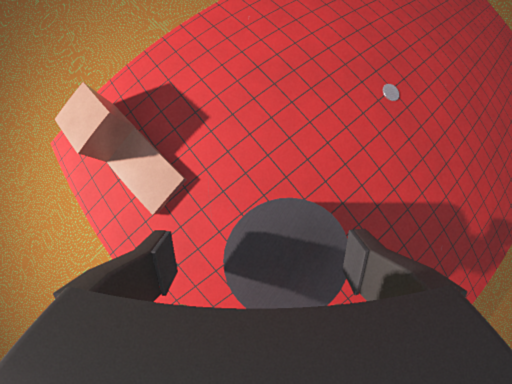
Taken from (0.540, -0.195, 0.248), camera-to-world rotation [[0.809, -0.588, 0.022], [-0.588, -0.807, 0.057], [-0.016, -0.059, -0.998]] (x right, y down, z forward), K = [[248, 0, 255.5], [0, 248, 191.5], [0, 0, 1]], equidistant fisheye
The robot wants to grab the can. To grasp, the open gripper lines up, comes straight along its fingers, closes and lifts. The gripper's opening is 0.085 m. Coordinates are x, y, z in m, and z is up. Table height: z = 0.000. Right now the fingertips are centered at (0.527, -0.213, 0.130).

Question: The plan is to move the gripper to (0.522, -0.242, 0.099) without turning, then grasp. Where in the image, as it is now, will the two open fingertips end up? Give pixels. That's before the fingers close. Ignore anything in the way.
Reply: (212, 285) and (346, 282)

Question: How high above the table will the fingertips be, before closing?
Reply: 0.099 m

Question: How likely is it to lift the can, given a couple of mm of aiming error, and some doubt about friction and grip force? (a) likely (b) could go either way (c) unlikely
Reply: a
